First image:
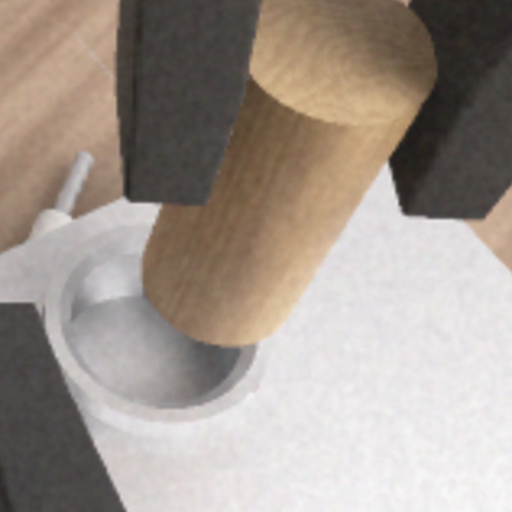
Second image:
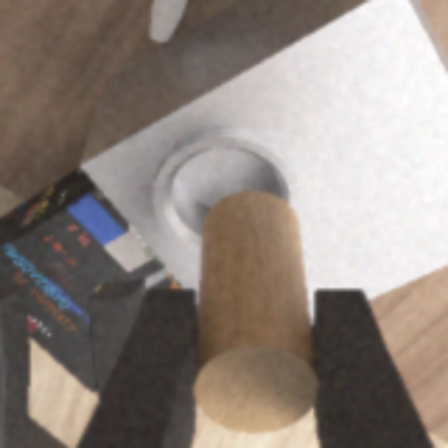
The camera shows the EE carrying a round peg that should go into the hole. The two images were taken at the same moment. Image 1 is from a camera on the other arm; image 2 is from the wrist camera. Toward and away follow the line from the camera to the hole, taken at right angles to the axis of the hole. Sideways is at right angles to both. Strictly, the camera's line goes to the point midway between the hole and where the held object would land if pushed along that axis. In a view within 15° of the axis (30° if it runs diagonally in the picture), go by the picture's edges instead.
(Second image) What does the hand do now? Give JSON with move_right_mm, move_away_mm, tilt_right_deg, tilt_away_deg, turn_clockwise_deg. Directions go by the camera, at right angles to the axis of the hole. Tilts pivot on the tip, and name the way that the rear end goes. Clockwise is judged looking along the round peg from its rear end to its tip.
{"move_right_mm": -5.9, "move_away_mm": 0.3, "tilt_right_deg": -1, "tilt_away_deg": 0, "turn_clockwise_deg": 0}
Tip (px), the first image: (218, 277)
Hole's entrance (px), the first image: (158, 319)
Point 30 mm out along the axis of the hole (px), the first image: (204, 208)
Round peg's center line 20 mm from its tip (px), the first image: (258, 197)
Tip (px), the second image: (251, 232)
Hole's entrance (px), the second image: (226, 201)
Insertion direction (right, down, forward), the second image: [0.00, -0.61, 0.80]
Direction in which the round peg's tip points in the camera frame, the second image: [-0.02, -0.60, 0.80]
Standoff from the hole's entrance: 12.7 mm
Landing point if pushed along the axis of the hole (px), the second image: (251, 201)
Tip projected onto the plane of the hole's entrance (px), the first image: (198, 320)

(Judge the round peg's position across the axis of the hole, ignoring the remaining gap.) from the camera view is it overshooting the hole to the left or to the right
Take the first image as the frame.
to the right

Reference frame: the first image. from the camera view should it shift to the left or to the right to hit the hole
to the left
